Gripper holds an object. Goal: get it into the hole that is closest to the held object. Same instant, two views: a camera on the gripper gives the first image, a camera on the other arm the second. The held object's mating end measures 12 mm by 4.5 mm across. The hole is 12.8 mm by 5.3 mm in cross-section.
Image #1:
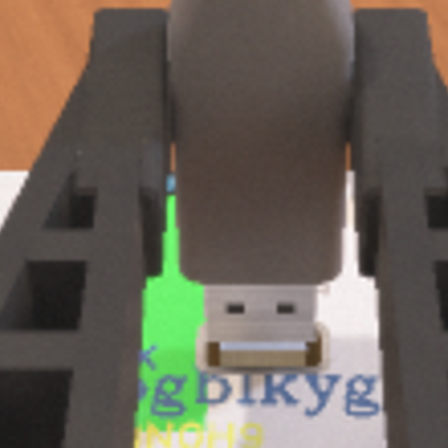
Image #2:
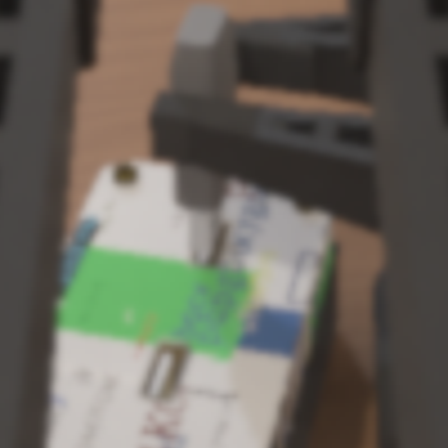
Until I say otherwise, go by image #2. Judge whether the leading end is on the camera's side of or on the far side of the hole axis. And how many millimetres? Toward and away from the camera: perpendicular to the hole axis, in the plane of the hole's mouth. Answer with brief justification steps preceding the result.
Image #2: leading end at (207, 232), hole at (211, 242)
Image #1: leading end at (260, 327), hole at (263, 347)
Let g be the gap along the axis, d the offset away from image #2's camera, and s the offset to the right in image #2
s ≈ -0.7 mm
In image #2 it looks 1.8 mm out along the axis: 0.74 g + 0.67 d = 1.8
In image #1 it looks -0.3 mm across the axis (right is positive): 0.96 d + 0.26 s = -0.3
Solving: g = 2.5 mm, d = -0.1 mm
So: camera's side, 0.1 mm
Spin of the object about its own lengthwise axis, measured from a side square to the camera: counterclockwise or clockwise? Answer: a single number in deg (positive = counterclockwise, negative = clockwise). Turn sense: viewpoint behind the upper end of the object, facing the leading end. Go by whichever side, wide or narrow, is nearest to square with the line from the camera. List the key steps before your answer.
Across its leading end, its midline runs from (196, 230) to (218, 234)
Square to the camera, that would run from (196, 232) to (219, 232)
So it's rolled about 15° clockwise
So: -15
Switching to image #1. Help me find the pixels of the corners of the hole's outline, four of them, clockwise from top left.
(206, 328), (320, 328), (321, 366), (204, 366)
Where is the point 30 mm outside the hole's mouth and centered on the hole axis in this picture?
(263, 150)
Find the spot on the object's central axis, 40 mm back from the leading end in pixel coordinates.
(260, 47)
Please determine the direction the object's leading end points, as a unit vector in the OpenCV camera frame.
[0.00, 0.79, 0.62]
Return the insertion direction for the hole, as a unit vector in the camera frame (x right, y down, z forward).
[0.00, 0.79, 0.62]
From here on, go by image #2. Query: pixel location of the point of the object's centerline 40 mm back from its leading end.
(202, 65)
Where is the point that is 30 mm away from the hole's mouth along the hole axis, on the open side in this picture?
(208, 119)
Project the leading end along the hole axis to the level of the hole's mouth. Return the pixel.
(207, 242)
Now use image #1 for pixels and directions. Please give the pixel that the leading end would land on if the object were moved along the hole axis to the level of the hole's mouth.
(260, 342)
